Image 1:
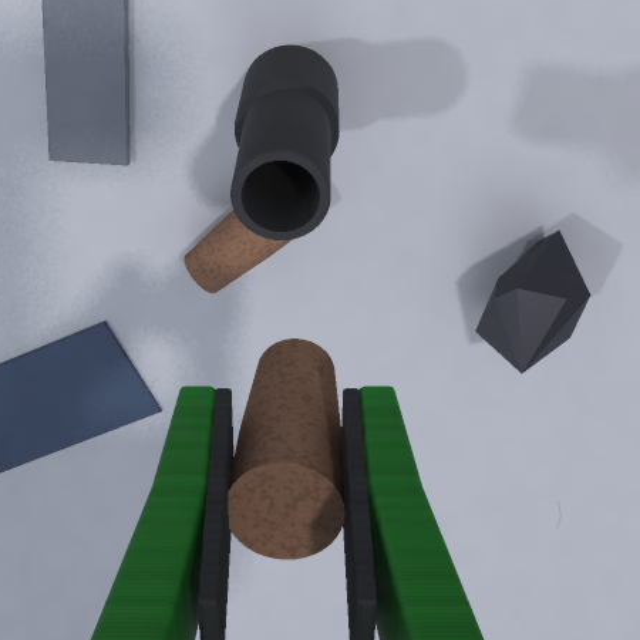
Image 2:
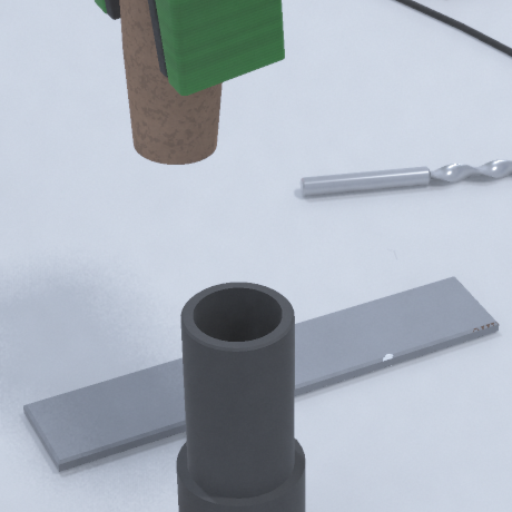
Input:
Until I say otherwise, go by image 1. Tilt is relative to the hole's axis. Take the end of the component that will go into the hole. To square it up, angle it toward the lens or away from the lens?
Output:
Toward the lens
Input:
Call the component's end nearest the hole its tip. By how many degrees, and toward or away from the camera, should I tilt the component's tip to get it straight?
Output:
2.2 degrees, toward the camera.
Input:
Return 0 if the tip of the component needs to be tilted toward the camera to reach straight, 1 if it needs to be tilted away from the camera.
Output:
0
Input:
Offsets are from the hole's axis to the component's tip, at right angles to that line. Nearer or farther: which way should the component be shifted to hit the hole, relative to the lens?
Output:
Nearer
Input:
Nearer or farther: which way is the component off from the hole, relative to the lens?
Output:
Farther
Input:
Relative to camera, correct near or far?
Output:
Near
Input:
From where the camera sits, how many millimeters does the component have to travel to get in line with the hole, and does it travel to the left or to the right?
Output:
4.8 mm, to the left
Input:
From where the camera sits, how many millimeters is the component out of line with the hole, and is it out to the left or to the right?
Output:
4.8 mm, to the right
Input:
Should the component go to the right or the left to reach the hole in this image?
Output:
The left
